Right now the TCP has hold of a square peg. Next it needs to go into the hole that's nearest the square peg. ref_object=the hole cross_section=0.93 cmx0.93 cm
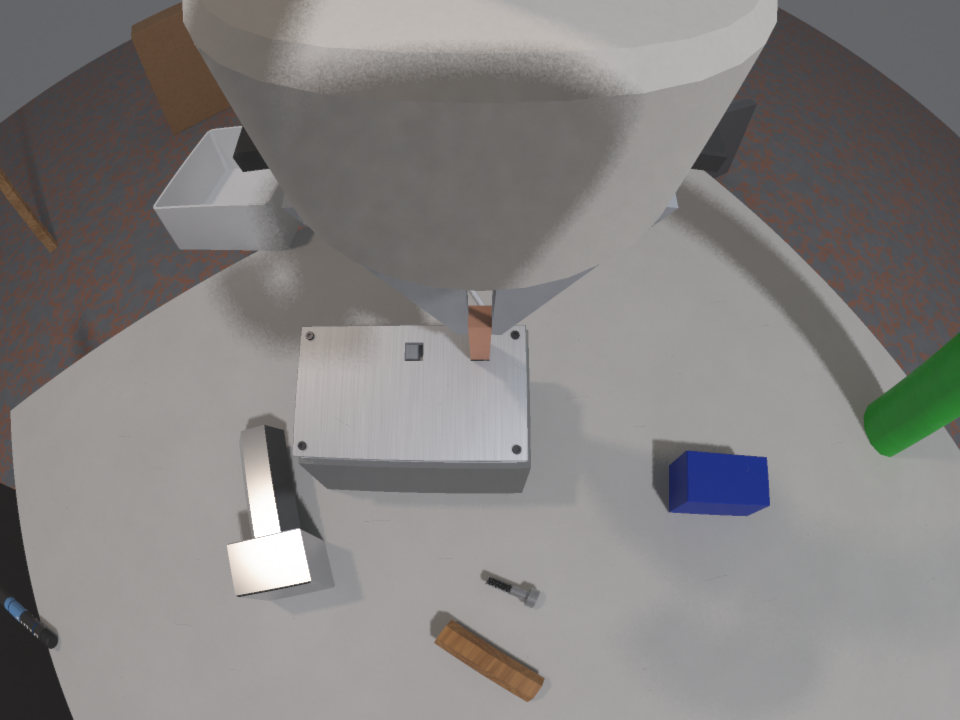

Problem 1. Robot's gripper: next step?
It's lined up and straight, so slide it straight in.
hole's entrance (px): [480, 351]
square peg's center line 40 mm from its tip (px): [479, 324]
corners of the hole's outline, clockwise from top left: [470, 342], [489, 342], [489, 360], [470, 360]
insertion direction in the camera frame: [0.00, 0.24, 0.97]
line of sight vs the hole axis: 15°
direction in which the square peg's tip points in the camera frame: [0.00, 0.24, 0.97]
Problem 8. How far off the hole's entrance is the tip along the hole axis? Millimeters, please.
Hard to tell from nearly end-on: about 0 to 16 mm. A look from the side would help.
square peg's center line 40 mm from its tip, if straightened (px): [480, 324]
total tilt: 0°
